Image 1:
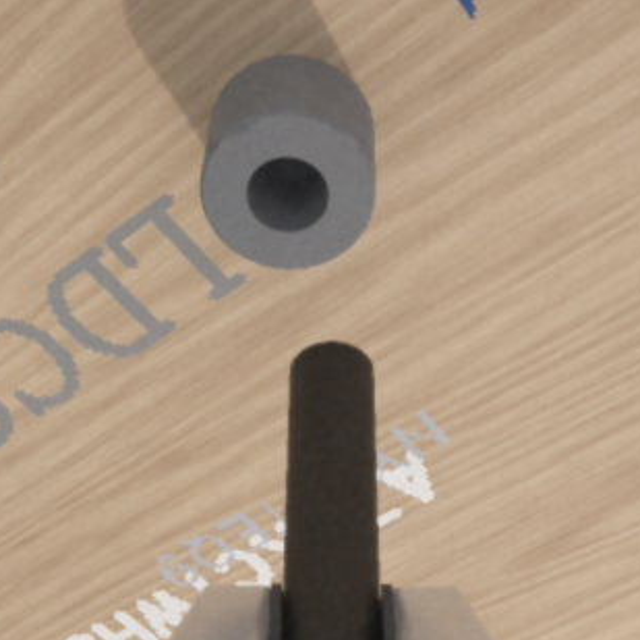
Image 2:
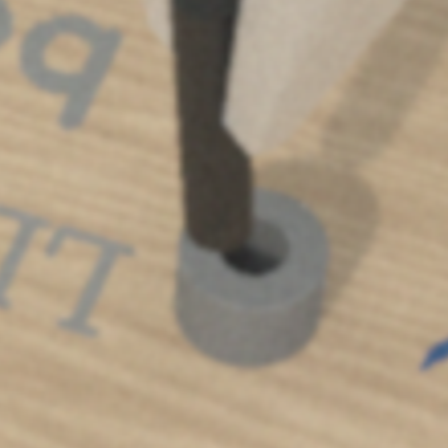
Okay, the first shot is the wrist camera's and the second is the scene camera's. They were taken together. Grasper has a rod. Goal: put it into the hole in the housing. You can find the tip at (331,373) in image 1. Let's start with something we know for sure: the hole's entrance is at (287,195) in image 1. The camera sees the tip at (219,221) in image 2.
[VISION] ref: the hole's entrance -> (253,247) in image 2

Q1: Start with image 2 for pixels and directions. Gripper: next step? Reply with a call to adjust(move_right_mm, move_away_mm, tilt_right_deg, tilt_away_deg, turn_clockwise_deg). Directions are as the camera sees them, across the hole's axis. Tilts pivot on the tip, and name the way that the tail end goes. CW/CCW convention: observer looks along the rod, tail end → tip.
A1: adjust(4.7, 10.3, 4, 4, 0)
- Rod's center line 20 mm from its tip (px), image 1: (331,513)
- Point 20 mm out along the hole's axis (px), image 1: (280,296)
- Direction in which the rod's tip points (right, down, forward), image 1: [0.01, -0.78, 0.63]
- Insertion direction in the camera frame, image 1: [0.02, -0.71, 0.70]
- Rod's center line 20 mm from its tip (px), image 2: (214,135)
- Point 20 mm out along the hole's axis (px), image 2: (262,157)
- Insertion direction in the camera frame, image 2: [0.02, 0.51, 0.86]
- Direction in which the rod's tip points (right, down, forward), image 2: [0.10, 0.45, 0.89]
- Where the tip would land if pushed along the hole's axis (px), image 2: (211,308)
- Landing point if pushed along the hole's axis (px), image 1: (334,272)
